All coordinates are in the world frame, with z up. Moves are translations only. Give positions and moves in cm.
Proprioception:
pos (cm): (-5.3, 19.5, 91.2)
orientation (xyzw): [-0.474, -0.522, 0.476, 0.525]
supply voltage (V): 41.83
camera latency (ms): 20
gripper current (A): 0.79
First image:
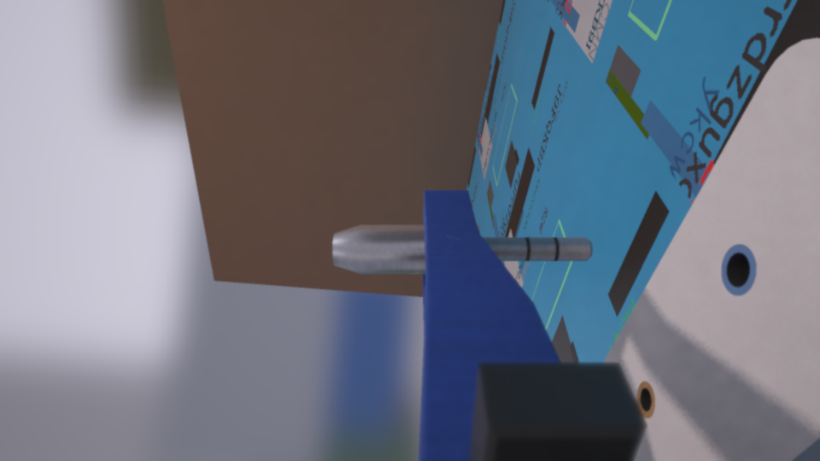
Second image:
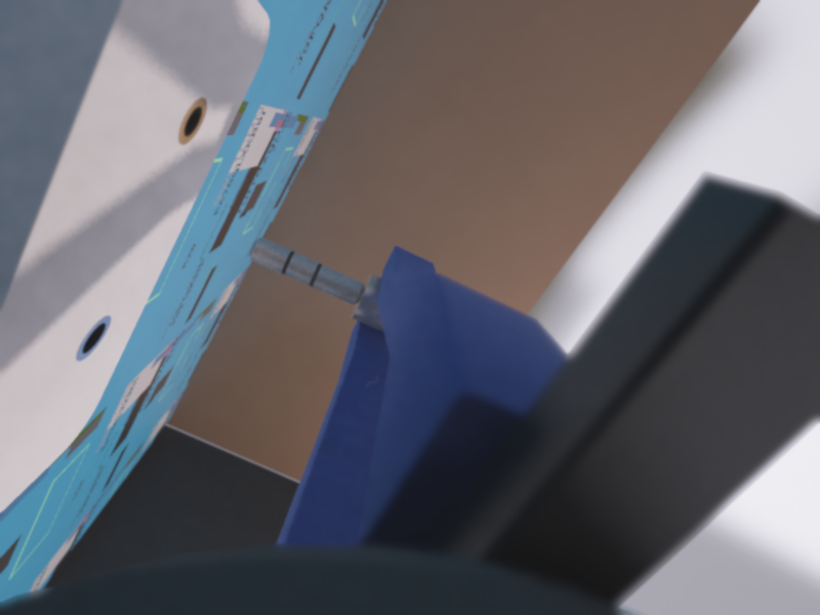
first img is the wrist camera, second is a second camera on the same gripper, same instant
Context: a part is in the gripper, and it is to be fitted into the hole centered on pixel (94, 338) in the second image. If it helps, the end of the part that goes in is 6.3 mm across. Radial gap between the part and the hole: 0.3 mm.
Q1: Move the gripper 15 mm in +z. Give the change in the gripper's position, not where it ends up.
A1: (0.0, 0.0, 1.5)
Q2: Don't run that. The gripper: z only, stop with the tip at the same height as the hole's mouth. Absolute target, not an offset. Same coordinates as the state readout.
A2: (-5.3, 19.5, 89.7)
